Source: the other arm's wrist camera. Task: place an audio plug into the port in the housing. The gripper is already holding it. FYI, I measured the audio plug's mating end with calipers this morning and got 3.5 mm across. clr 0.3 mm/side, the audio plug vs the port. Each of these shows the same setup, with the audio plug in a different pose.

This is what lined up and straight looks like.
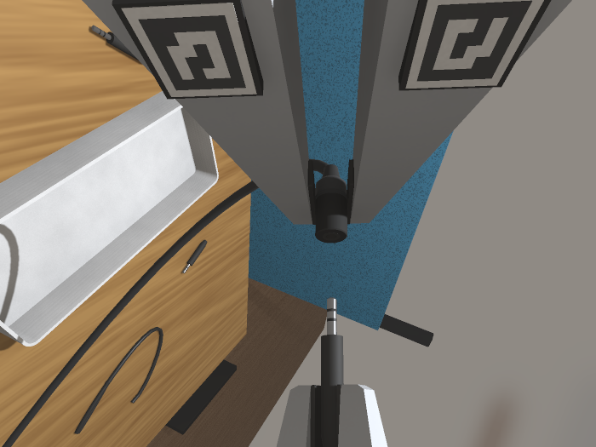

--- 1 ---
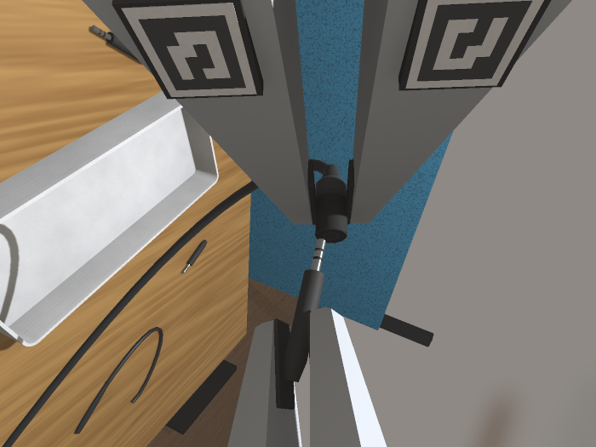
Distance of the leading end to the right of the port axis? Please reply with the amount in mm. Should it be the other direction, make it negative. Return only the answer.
-4

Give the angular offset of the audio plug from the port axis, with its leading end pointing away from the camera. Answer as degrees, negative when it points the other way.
1

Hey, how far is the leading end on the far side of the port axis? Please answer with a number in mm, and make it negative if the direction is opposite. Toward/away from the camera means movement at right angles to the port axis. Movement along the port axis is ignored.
-1

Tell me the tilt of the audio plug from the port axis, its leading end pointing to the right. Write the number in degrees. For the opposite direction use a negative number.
11
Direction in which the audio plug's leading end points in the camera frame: [0.20, -0.94, 0.27]

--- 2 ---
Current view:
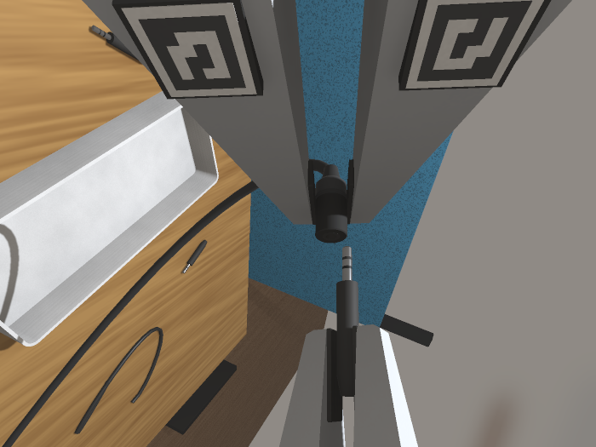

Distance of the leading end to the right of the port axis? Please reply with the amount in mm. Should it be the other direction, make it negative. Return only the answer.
6

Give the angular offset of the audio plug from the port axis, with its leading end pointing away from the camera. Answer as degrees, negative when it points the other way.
-1

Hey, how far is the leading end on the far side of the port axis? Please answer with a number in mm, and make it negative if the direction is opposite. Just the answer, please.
-2

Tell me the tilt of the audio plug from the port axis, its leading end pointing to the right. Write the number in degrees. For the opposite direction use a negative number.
1
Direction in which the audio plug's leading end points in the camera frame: [0.01, -0.97, 0.25]

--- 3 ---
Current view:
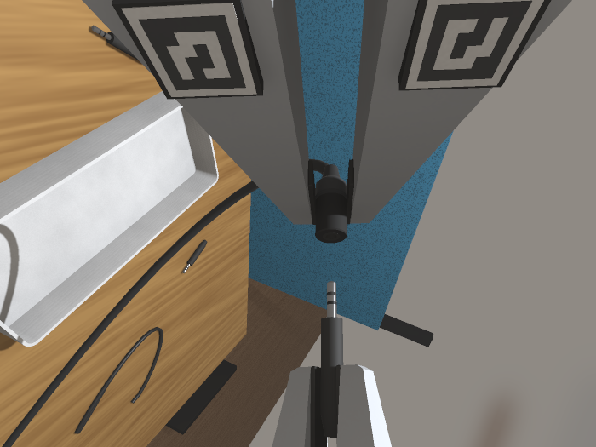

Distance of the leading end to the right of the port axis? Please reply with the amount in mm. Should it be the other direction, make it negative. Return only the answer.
0

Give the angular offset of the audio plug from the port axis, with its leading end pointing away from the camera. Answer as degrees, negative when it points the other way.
0

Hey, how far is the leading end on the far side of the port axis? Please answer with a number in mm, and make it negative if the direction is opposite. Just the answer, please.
0

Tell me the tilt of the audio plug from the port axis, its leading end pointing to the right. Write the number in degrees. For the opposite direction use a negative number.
0
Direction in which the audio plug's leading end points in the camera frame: [0.01, -0.96, 0.27]

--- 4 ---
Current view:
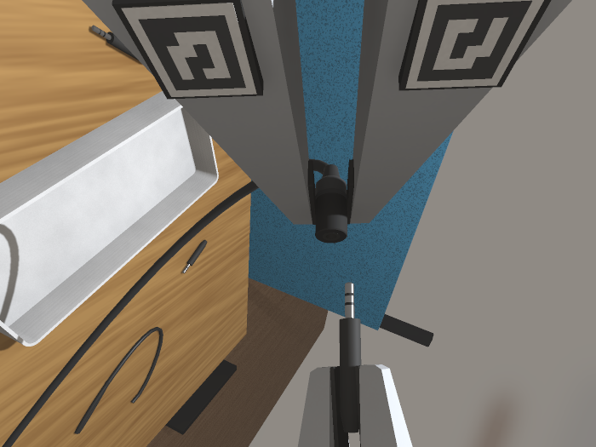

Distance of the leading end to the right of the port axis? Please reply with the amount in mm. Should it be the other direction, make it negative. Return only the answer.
7

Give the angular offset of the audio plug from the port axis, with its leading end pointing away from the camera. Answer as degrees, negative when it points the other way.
-4

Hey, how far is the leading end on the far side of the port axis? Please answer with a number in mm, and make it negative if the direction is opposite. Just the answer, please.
4

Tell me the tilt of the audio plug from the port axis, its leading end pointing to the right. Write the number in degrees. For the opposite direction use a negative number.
0
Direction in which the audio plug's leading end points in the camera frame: [0.01, -0.98, 0.20]

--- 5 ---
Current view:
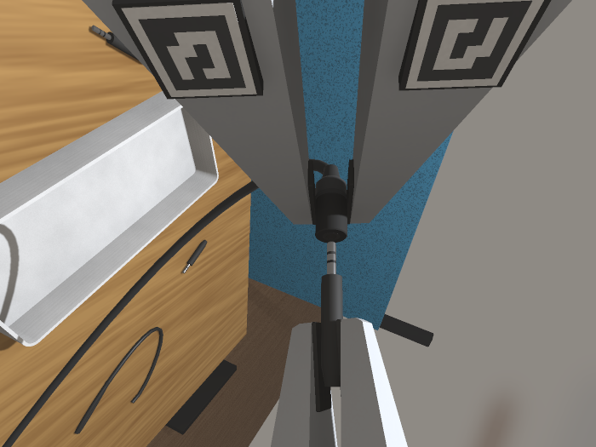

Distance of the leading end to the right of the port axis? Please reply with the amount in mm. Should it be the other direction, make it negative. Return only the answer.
0

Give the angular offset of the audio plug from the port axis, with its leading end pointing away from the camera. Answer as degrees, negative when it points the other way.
0

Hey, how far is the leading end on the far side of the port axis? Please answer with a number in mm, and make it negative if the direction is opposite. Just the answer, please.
0

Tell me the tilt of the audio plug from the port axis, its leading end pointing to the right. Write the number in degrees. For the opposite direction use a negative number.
0
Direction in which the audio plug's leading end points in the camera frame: [0.01, -0.96, 0.27]
